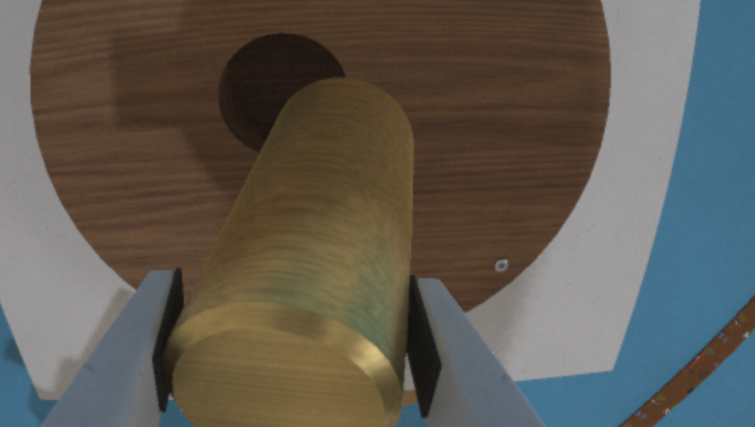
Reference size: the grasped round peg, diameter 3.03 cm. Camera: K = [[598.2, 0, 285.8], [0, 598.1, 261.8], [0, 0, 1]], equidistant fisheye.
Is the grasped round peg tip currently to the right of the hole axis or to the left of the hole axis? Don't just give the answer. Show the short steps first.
Tip at (344, 139), hole at (283, 97)
Gap along the axis ≈ 11.1 mm
Pushed straight in, it lands at (340, 122)
Its miss has a component of 53.2 px to the right
Scale that way ≈ 4.28 px/mm
Offset = 53.2 / 4.28 = 12.4 mm
=> right

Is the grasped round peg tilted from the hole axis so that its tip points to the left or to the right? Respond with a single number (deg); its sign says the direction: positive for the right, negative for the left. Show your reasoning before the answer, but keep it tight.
Tip at (344, 139)
50 mm back along its center line: (308, 281)
If it were straight, that would be at (373, 262)
The difference has a component of 66.4 px to the left
At about 6.75 px/mm, that's 66.4 / 6.75 = 9.8 mm
Its rear end leans asin(9.8 / 50) = 11° that way, so its tip points to the right
=> 11

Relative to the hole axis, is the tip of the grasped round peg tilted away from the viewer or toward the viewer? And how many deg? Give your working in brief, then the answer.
If it were straight, the grasped round peg would be seen about 22° from end-on
It's seen about 26° from end-on
Its rear end leans 26 - 22 = 4° away from the viewer, so its tip points toward the viewer
=> 4° toward

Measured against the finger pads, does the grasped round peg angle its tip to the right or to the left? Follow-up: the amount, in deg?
11° right

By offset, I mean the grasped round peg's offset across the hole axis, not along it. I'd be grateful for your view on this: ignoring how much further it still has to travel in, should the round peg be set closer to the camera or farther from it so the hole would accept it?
closer

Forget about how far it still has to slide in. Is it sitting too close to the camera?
No

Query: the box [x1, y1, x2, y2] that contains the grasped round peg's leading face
[285, 83, 403, 190]

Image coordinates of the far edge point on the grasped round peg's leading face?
(350, 190)

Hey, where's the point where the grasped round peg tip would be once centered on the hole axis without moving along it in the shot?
(283, 111)
